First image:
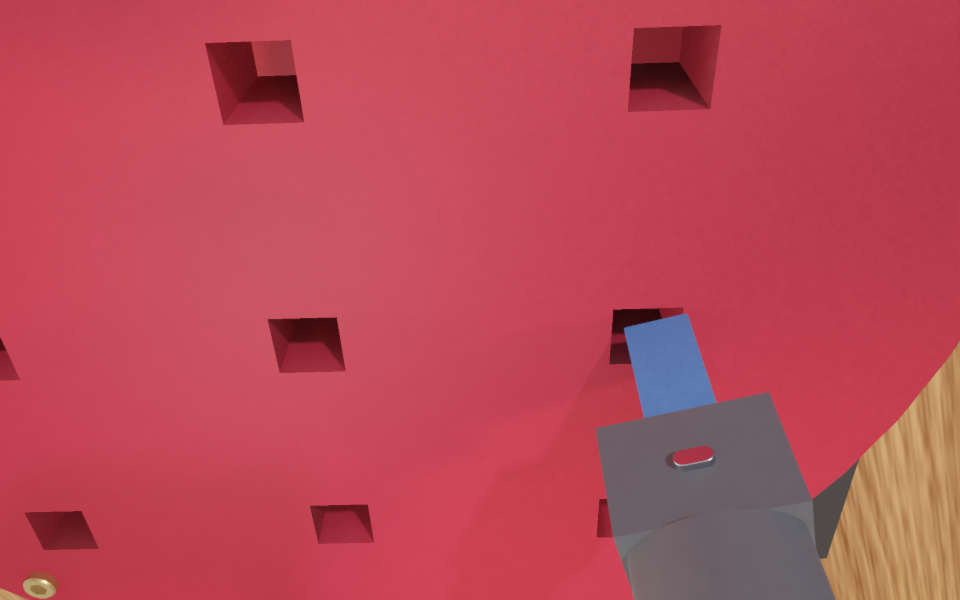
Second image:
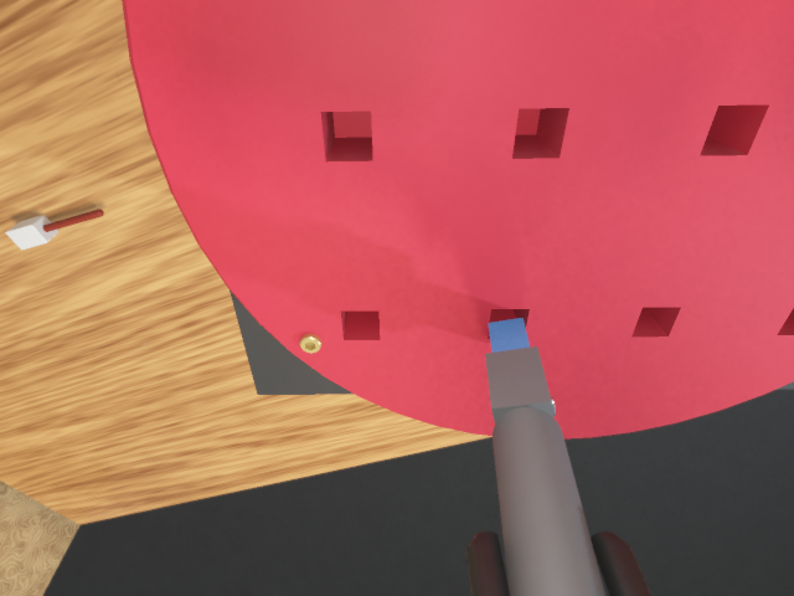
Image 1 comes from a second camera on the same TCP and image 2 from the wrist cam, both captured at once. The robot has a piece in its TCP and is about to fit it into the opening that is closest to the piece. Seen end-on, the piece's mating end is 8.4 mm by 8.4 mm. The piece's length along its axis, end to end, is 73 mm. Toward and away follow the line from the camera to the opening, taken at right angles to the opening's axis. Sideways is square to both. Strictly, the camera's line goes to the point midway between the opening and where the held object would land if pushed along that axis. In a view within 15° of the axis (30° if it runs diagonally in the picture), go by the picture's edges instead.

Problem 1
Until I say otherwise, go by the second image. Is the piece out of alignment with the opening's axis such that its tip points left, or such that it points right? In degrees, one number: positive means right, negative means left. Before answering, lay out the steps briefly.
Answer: Tip at (507, 332)
50 mm back along its center line: (545, 539)
If it were straight, that would be at (577, 539)
The difference has a component of 29.8 px left
At about 6.58 px/mm, that's 29.8 / 6.58 = 4.5 mm
Its rear end leans asin(4.5 / 50) = 5° that way, so its tip points right
=> 5
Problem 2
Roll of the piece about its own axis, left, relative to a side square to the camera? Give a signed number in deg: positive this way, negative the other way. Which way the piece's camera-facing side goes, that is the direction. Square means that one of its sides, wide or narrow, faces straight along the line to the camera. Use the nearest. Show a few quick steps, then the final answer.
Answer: Across its tip, its midline runs from (491, 334) to (524, 330)
Square to the camera, that would run from (491, 334) to (524, 330)
So it's rolled about 0°
=> 0
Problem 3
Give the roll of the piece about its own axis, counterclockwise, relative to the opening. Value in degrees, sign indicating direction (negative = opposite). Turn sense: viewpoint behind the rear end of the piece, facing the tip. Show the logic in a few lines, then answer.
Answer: Across its tip, its midline runs from (491, 334) to (524, 330)
Matched to the opening, that would run from (491, 331) to (523, 333)
So it's rolled about 15° counterclockwise
=> 15
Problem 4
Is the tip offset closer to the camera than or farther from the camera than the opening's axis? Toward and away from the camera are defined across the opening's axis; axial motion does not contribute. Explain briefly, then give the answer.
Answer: The second image: tip at (507, 332), opening at (507, 324)
The first image: tip at (659, 341), opening at (645, 336)
Let g be the gap along the axis, d the offset away from the second image's camera, and s the offset to the right in the second image
s ≈ -0.7 mm
In the second image it looks 1.9 mm out along the axis: 0.66 g + 0.76 d = 1.9
In the first image it looks 1.6 mm across the axis (right is positive): 1.0 d - 0.08 s = 1.6
Solving: g = 1.1 mm, d = 1.5 mm
=> farther
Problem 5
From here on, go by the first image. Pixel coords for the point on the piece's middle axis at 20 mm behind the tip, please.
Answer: (692, 459)
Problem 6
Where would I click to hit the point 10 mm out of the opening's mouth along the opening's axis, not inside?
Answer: (659, 384)
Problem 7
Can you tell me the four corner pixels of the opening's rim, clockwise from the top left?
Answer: (613, 309), (683, 307), (676, 362), (609, 364)
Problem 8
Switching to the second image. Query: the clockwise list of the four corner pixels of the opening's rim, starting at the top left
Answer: (491, 309), (529, 308), (523, 338), (487, 338)
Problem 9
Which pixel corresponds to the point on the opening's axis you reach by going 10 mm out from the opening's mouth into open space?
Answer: (517, 351)
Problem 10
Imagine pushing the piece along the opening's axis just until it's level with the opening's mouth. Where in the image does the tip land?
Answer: (506, 329)
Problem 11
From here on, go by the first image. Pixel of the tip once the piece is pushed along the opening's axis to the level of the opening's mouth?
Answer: (658, 336)
